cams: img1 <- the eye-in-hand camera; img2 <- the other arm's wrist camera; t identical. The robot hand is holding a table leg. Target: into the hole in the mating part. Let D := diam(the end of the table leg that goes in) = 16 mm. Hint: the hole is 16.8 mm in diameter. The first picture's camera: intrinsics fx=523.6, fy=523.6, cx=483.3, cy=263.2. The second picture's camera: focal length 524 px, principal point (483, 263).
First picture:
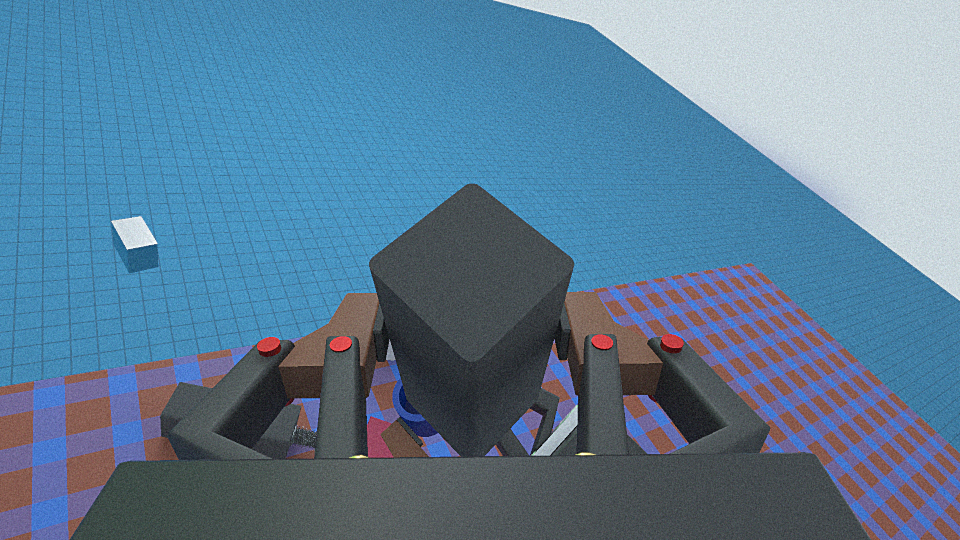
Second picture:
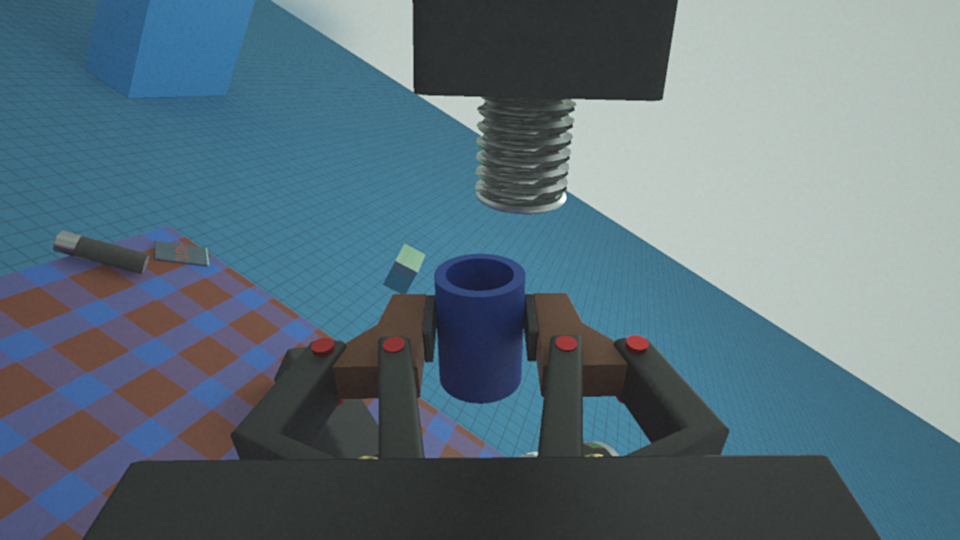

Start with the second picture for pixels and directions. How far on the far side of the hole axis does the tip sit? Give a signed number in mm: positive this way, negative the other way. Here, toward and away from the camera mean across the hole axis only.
-27.1

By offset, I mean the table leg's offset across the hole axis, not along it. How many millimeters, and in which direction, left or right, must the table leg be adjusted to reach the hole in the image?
8.1 mm, left

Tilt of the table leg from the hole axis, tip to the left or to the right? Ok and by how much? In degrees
left, 2°

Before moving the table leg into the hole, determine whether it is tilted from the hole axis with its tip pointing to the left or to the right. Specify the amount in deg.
left, 2°
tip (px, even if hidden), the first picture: (472, 411)
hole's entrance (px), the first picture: (418, 394)
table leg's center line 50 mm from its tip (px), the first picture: (472, 364)
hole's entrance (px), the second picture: (479, 273)
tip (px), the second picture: (520, 198)
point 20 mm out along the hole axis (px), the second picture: (479, 195)
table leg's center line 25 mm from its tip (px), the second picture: (530, 41)
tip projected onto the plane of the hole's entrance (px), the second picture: (516, 338)
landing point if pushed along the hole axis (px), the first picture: (474, 429)

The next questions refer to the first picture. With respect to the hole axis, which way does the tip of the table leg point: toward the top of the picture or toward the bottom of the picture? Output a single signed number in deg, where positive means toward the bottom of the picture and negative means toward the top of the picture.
1
